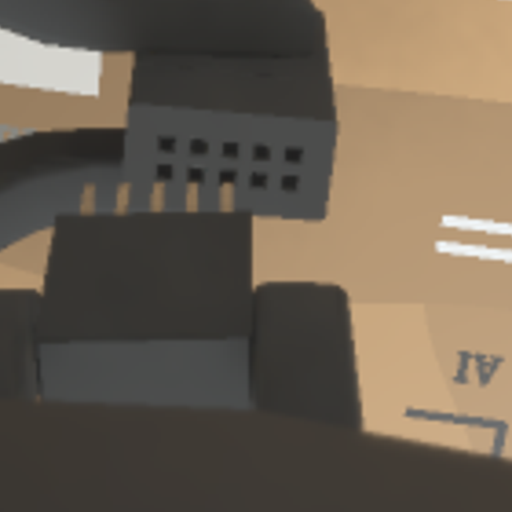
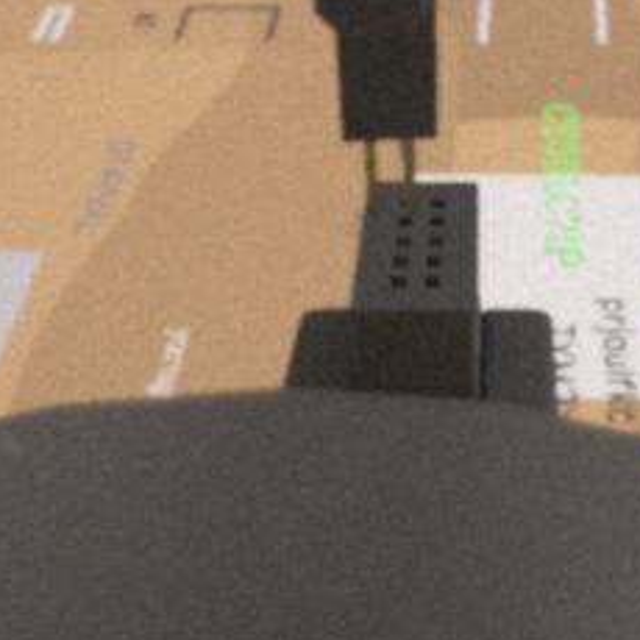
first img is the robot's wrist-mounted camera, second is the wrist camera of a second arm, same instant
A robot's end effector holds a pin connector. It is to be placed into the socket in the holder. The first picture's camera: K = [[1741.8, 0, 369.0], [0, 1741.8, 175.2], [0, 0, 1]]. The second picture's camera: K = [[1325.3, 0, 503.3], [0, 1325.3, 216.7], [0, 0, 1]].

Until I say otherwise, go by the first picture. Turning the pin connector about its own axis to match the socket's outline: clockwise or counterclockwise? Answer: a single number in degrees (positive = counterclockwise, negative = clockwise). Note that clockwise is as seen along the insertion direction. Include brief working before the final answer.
Across its leading end, its midline runs from (86, 203) to (232, 201)
Matched to the socket, that would run from (86, 196) to (232, 208)
So it's rolled about 7° counterclockwise
=> -7
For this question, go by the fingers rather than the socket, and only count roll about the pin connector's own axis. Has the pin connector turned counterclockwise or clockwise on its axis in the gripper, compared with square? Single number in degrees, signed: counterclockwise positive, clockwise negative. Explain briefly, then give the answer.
Across its leading end, its midline runs from (86, 203) to (232, 201)
Square in the fingers, that would run from (86, 203) to (232, 201)
So it's rolled about 0°
=> 0
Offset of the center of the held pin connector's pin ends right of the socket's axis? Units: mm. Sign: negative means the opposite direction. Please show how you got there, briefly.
Leading end at (159, 202), socket at (228, 163)
Gap along the axis ≈ 10.1 mm
Pushed straight in, it lands at (164, 142)
Its miss has a component of 65.2 px left
Scale that way ≈ 12.53 px/mm
Offset = 65.2 / 12.53 = 5.2 mm
=> -5.2
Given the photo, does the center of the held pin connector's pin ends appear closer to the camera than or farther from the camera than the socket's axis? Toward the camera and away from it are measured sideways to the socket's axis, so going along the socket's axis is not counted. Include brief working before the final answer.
The first picture: leading end at (159, 202), socket at (228, 163)
The second picture: leading end at (388, 170), socket at (418, 240)
Let g be the gap along the axis, d the offset away from the first picture's camera, and s the offset to the right in the first picture
s ≈ -5.2 mm
In the first picture it looks 2.9 mm out along the axis: 0.46 g + 0.89 d + 0.04 s = 2.9
In the second picture it looks 5.0 mm out along the axis: 0.8 g - 0.02 d + 0.59 s = 5.0
Solving: g = 10.0 mm, d = -1.7 mm
=> closer
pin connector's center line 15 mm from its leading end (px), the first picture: (150, 312)
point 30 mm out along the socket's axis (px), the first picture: (227, 373)
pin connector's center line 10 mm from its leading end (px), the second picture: (383, 42)
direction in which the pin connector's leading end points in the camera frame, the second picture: [-0.02, 0.81, 0.58]
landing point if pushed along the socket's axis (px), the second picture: (395, 283)
